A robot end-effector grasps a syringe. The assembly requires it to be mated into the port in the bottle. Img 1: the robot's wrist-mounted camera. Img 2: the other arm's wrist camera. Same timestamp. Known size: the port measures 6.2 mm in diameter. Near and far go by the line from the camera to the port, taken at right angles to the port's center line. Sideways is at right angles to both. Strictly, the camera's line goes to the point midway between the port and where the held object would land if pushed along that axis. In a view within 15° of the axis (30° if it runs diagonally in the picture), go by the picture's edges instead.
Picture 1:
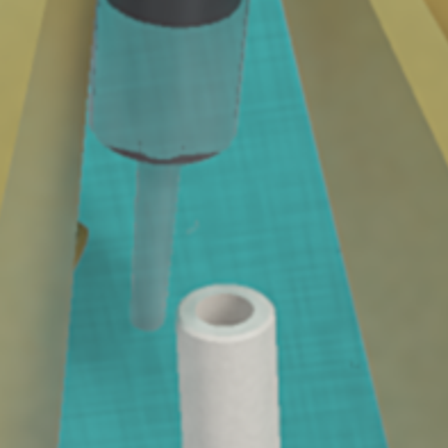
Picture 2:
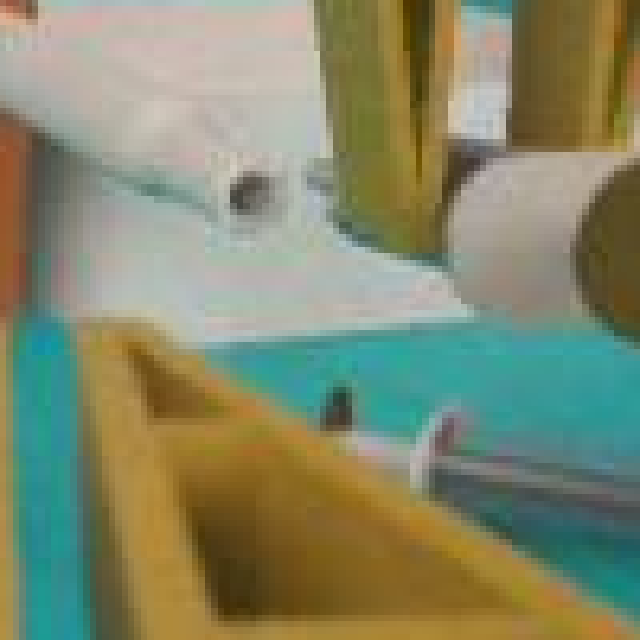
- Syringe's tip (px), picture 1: (147, 318)
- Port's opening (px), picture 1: (224, 309)
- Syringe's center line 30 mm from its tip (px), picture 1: (165, 75)
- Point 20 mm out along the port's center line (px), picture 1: (216, 137)
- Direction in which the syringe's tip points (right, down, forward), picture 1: [-0.04, 0.91, 0.42]
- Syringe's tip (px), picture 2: (315, 173)
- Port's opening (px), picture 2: (252, 196)
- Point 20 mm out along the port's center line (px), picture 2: (319, 234)
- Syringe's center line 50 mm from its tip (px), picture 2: (464, 206)
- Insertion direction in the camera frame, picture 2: [-0.26, -0.33, 0.91]
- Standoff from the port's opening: 1 mm
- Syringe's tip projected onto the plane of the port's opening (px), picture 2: (312, 172)
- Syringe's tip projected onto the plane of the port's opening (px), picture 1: (147, 326)
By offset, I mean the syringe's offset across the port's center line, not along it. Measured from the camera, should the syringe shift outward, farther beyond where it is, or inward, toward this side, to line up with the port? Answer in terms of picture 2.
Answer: Inward
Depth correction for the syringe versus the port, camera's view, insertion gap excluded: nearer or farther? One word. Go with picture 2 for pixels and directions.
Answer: nearer
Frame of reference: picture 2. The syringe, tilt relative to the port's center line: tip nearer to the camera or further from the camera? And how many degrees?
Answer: Further, 10 degrees
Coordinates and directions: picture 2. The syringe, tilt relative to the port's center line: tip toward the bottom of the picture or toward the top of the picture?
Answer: Down
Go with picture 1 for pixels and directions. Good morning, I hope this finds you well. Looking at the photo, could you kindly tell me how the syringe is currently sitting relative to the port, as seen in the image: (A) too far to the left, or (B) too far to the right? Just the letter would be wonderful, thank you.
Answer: A
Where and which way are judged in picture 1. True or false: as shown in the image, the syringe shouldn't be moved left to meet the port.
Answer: True
